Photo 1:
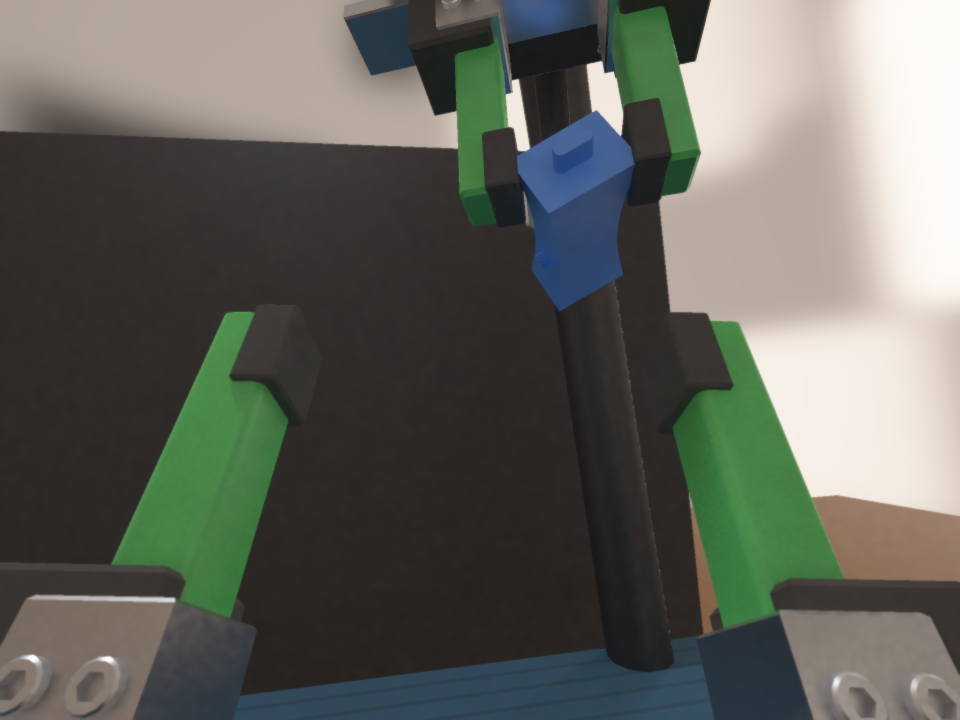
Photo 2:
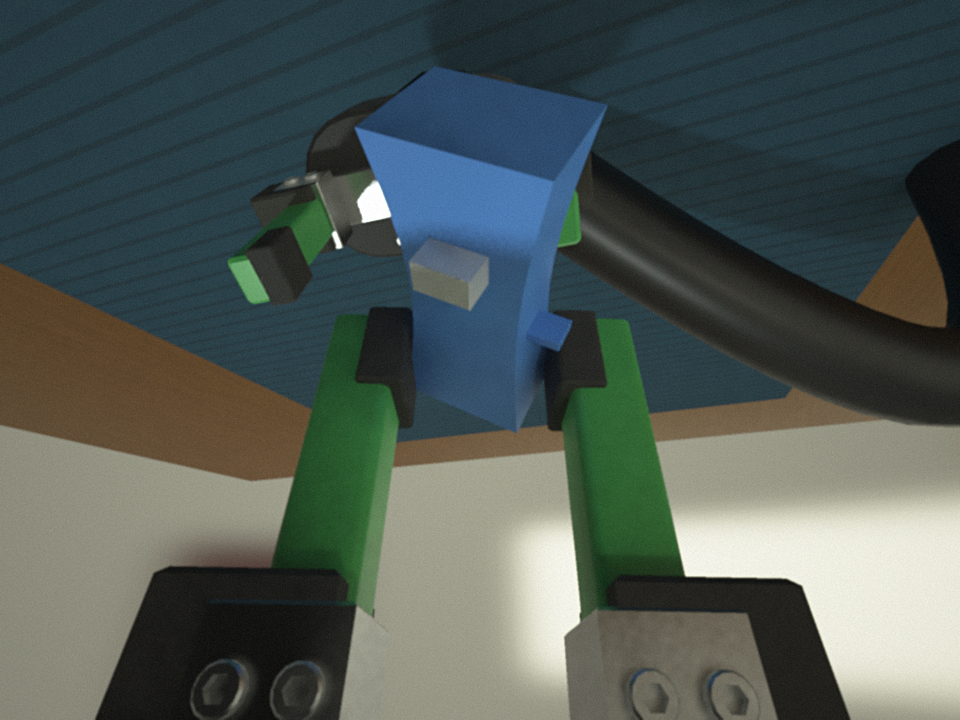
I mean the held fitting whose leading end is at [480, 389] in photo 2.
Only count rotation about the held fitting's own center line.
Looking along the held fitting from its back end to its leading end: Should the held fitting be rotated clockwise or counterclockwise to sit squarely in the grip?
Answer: counterclockwise
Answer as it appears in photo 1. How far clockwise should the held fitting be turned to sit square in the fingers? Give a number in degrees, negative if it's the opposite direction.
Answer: 25
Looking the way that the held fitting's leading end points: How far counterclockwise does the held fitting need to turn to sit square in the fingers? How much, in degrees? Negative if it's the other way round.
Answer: 25
